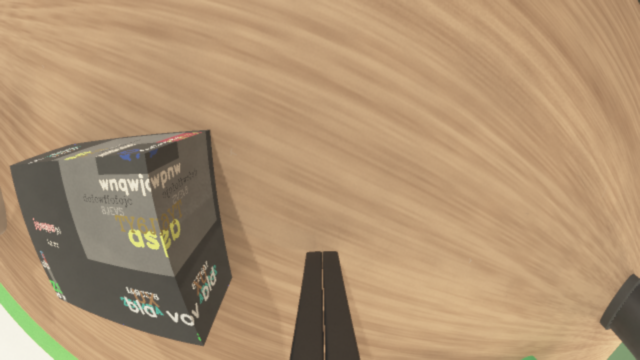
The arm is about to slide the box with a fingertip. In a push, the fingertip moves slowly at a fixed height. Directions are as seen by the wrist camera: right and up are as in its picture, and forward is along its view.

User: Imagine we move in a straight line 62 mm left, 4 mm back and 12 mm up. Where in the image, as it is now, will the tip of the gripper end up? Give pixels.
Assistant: (182, 225)

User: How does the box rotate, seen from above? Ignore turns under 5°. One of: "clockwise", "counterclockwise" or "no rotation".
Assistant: no rotation
